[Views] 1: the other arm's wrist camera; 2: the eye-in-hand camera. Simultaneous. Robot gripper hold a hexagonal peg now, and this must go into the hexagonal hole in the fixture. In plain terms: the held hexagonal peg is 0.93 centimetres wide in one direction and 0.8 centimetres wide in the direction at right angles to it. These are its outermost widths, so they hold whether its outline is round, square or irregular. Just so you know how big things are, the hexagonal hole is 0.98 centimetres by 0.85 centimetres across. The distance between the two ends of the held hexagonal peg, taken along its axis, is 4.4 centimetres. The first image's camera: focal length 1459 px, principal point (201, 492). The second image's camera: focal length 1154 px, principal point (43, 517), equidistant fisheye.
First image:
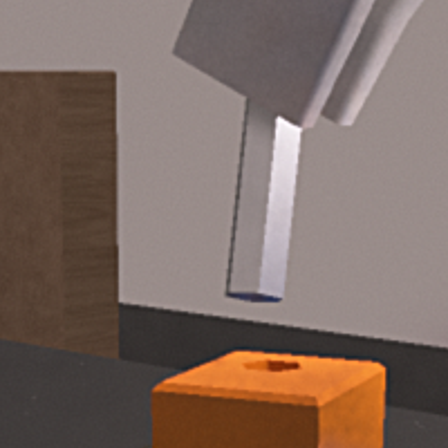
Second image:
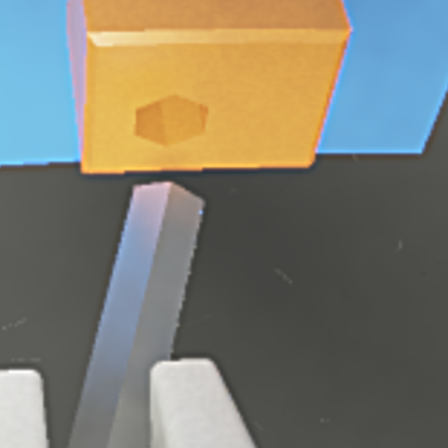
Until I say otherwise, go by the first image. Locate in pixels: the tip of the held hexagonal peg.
(253, 297)

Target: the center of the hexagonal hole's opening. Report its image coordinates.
(272, 365)

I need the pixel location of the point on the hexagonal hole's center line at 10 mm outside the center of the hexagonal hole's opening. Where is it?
(273, 298)

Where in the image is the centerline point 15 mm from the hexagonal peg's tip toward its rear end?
(264, 197)

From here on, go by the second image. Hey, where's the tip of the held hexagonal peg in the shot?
(167, 205)

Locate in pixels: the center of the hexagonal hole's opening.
(170, 121)

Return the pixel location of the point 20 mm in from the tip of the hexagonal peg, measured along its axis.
(132, 352)

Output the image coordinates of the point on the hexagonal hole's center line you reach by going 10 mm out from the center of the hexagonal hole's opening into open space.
(182, 187)

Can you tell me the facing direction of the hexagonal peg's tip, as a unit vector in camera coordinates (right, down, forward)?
[0.24, -0.92, 0.32]

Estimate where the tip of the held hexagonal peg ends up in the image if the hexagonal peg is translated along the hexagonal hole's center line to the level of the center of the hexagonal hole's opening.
(157, 140)

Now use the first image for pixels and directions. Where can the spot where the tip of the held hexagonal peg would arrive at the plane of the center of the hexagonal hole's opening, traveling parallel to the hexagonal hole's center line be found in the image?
(252, 362)

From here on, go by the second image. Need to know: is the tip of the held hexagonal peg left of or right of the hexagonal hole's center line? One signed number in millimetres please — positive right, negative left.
-2

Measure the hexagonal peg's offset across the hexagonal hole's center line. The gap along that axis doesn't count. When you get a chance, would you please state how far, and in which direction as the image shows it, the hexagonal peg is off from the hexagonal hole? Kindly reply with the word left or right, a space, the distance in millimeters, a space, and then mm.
left 2 mm

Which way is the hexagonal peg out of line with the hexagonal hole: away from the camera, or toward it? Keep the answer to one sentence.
It is out of line away from the camera.

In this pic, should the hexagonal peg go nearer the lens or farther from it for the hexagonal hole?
Nearer

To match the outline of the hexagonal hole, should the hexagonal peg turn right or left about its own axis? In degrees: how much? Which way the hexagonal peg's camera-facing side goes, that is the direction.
0 degrees

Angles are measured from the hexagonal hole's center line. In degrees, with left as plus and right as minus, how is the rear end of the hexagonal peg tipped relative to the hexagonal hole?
+18°

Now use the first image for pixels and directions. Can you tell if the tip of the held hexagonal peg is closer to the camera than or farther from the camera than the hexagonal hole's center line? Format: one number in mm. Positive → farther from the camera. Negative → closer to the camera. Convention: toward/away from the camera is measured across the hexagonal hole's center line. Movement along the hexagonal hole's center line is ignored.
+3

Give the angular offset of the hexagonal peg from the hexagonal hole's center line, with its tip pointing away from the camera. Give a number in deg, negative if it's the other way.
-17

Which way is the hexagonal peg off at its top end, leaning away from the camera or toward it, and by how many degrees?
Away from the camera, 17°
